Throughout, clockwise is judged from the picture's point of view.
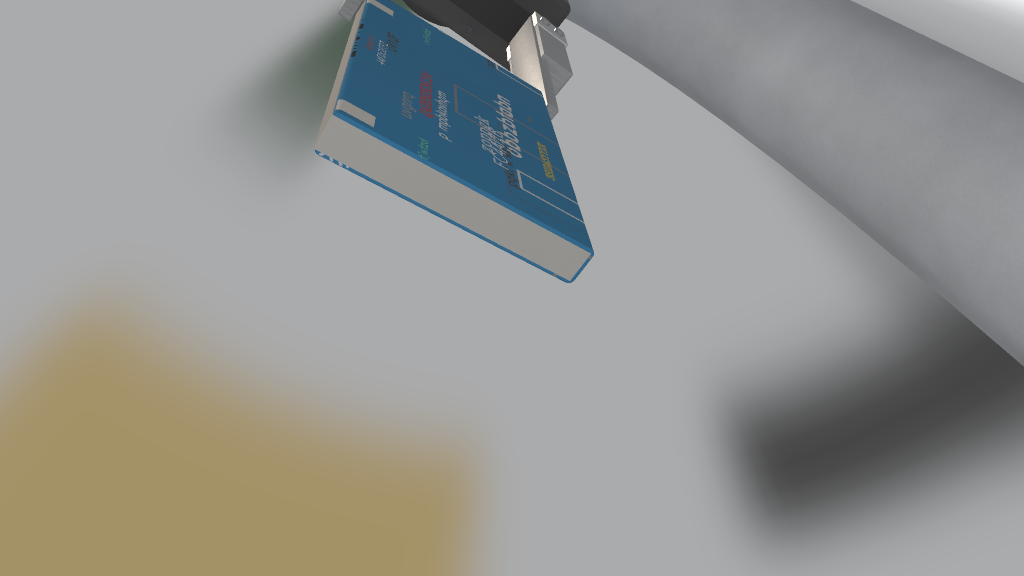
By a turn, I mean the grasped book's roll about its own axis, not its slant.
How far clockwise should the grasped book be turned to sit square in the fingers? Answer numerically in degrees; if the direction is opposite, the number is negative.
4
